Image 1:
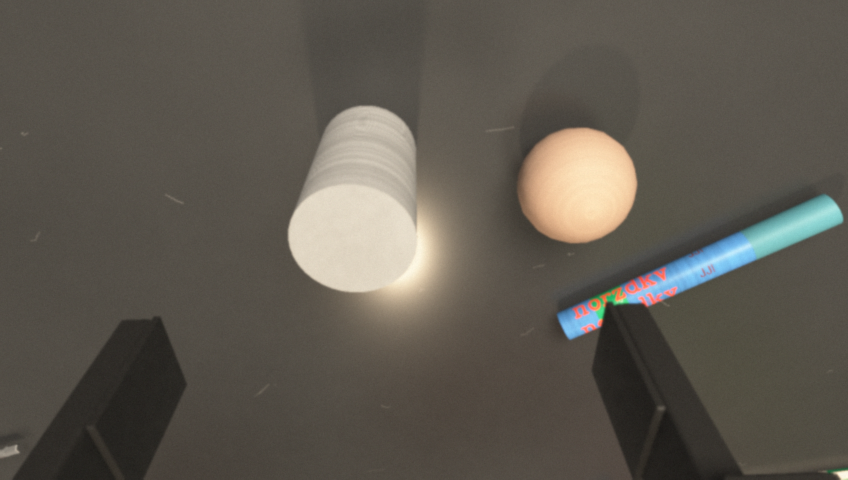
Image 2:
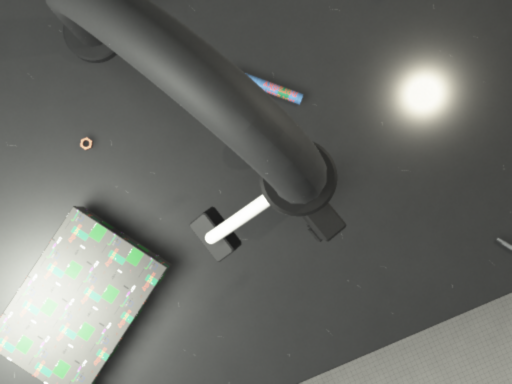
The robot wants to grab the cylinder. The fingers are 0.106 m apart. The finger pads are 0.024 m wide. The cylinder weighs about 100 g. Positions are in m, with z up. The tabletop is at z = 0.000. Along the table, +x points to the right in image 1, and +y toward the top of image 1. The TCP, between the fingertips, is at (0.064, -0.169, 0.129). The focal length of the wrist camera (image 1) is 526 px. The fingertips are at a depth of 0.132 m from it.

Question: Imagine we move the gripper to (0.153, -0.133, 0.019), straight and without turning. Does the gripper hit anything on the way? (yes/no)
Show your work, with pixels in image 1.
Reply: Path of the gripper's tip: (386, 344) to (619, 74)
Height above the table: 0.129 m to 0.019 m
After 0.071 m, a finger hits the cylinder at (359, 219).
Answer: yes

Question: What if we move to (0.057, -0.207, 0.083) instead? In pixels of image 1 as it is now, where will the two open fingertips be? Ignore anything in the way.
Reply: (228, 336) and (519, 326)

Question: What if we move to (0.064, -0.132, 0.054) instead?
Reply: (231, 106) and (550, 96)

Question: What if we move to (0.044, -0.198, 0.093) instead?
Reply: (176, 338) and (490, 327)

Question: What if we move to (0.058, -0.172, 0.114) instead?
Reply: (174, 319) and (556, 307)

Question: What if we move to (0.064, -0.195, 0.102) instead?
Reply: (228, 348) and (557, 337)

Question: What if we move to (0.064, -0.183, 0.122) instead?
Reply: (198, 369) and (580, 356)

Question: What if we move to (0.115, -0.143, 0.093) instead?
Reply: (378, 188) and (752, 176)
